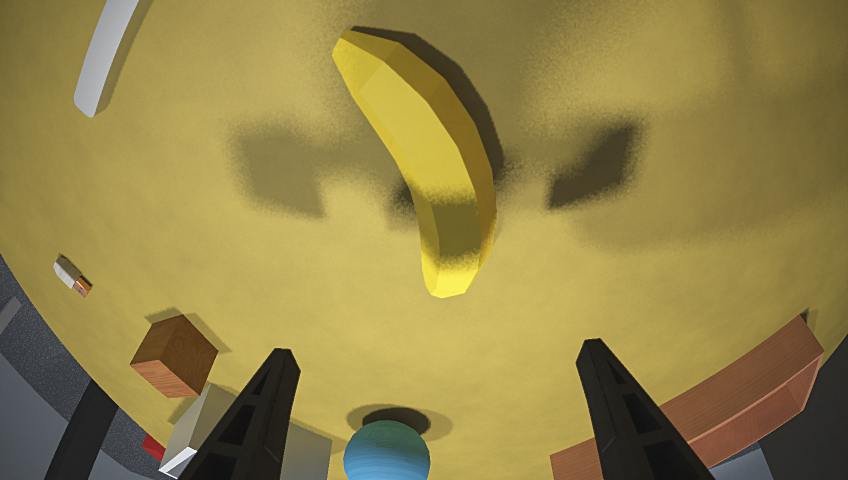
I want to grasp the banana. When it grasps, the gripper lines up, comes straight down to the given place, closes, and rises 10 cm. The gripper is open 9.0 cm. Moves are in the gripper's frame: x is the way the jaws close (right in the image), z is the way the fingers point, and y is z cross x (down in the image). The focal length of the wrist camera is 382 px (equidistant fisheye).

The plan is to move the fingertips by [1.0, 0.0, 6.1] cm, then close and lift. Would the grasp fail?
No

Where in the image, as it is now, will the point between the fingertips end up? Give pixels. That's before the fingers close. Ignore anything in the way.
[458, 241]

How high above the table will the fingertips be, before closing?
0.7 cm
